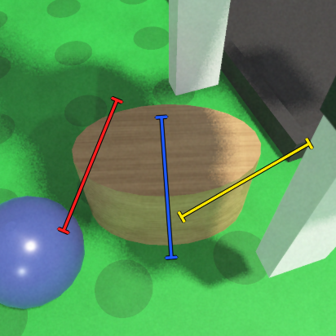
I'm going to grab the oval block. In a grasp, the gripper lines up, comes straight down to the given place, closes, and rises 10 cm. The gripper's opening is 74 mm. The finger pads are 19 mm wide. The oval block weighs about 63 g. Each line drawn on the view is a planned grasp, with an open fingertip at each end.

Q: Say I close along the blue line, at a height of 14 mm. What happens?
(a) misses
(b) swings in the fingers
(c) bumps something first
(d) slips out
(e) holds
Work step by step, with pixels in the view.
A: Open fingertips: [161, 117] and [171, 257]
Way in: clear.
The fingers overlap it by 29 mm from their tips.
Width at the pads: 43 mm
Once gripped, the pads press on it head-on.
Weight: about 63 g
Center of mass: [166, 177], 0 mm horizontally from the middle of where it's gripped
The pads can hold that.
Answer: e
